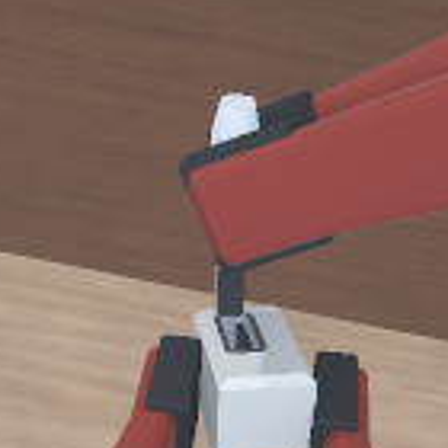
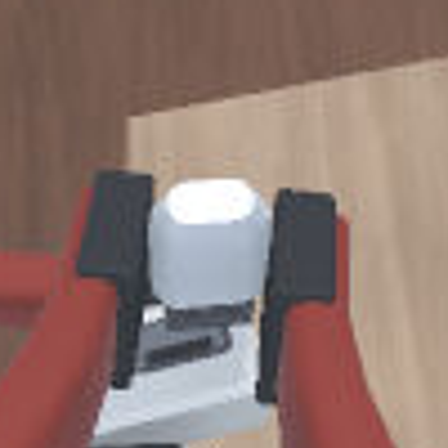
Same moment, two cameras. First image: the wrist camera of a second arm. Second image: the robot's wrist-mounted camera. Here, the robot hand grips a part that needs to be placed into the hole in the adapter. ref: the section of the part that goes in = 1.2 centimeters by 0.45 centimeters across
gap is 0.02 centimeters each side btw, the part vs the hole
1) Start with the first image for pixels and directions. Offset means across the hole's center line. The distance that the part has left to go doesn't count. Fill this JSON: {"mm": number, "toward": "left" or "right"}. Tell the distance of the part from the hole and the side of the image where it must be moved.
{"mm": 2.0, "toward": "right"}
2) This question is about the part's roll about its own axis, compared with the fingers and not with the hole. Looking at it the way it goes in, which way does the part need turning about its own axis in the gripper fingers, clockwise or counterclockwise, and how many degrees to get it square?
12° clockwise
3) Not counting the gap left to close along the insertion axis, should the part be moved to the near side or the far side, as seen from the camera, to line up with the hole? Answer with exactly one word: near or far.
near
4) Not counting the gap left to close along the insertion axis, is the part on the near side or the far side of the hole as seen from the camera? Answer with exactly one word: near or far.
far
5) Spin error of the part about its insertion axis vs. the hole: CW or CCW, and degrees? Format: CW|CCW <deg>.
CW 9
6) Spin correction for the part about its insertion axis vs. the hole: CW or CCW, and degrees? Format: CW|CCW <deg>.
CCW 9
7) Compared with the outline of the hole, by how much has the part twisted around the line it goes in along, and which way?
Clockwise, 9°.
